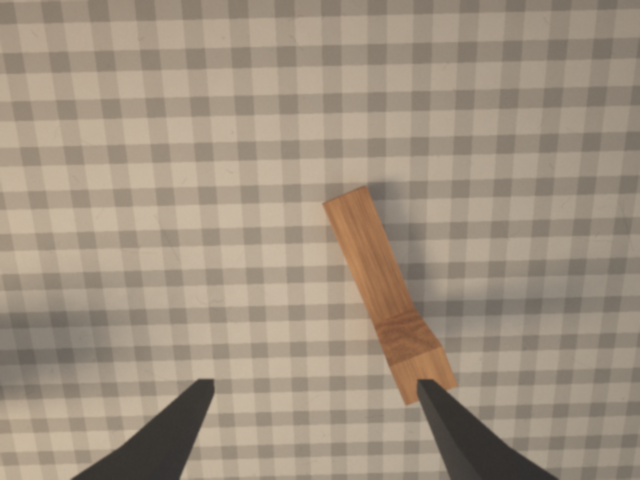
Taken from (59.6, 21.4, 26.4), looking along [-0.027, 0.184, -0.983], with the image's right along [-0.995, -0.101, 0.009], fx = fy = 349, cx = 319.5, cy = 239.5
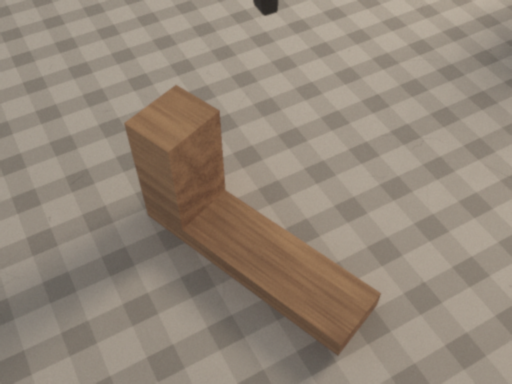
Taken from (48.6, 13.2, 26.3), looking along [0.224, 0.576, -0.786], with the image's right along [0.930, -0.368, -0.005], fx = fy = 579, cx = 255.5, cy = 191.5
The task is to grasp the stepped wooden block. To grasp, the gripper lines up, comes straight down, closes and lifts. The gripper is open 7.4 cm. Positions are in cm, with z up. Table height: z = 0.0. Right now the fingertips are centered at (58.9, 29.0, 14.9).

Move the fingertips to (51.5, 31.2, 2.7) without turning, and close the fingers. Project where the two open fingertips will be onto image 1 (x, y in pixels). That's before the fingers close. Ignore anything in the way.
(364, 322) and (465, 322)

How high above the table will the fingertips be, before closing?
2.7 cm

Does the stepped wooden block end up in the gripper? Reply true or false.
true

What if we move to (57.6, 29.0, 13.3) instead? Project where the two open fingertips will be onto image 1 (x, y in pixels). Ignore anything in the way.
(258, 365) and (437, 365)

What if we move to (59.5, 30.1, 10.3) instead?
(227, 350) and (375, 350)

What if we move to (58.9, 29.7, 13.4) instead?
(224, 381) and (403, 381)

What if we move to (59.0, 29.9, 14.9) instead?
(210, 408) and (409, 408)

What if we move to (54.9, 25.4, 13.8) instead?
(332, 293) and (526, 293)

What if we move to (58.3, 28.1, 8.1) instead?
(261, 298) and (396, 298)

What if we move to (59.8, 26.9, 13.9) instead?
(199, 317) and (393, 318)
